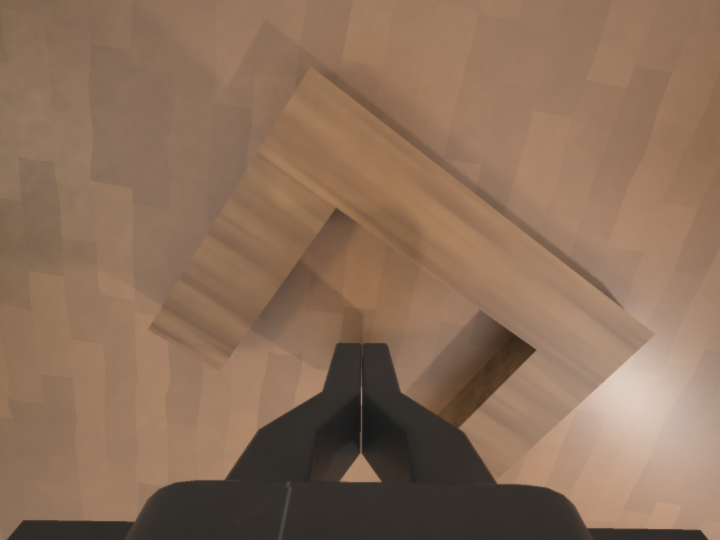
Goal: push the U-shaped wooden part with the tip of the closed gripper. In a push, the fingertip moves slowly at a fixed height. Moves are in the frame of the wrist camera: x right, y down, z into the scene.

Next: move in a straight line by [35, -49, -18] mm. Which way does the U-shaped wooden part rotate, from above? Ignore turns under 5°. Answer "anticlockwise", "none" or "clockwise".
none

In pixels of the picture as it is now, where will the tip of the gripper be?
[502, 195]
